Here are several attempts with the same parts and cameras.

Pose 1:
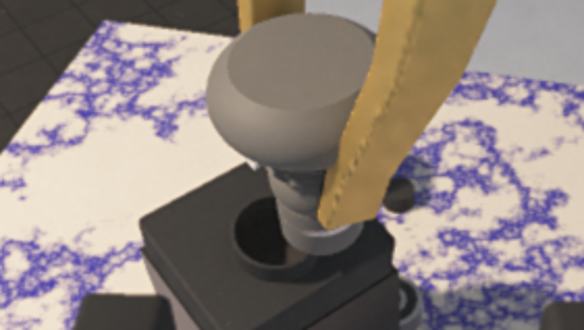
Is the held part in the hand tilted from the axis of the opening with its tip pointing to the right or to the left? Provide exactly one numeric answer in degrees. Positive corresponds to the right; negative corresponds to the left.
6

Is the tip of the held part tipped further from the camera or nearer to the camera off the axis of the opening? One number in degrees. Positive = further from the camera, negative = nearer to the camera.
-7

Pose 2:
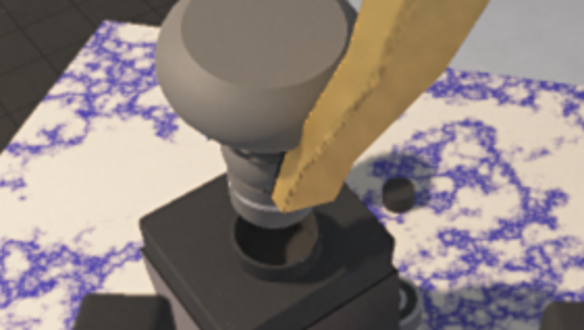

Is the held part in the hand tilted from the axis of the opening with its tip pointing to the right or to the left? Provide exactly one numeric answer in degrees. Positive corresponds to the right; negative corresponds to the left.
0

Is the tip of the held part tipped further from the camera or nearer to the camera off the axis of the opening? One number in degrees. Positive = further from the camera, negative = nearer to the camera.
0

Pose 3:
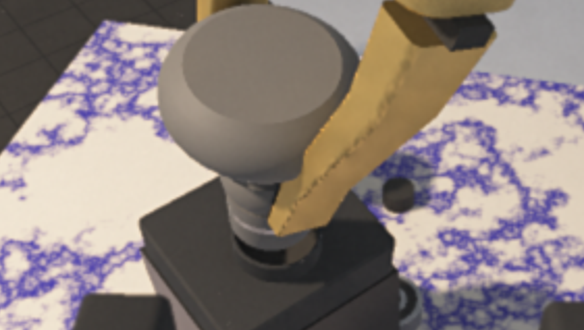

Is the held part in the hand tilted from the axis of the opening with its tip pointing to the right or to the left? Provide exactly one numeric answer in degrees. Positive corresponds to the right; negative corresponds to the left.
0

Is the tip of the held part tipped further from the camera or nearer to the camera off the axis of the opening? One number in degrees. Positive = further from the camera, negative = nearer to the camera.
0

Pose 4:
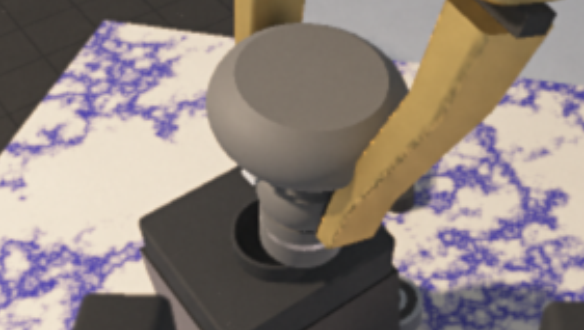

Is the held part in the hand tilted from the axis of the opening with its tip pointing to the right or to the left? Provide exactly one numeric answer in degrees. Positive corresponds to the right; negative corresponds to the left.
-2

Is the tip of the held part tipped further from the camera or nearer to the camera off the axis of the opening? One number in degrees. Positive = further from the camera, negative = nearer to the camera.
-4
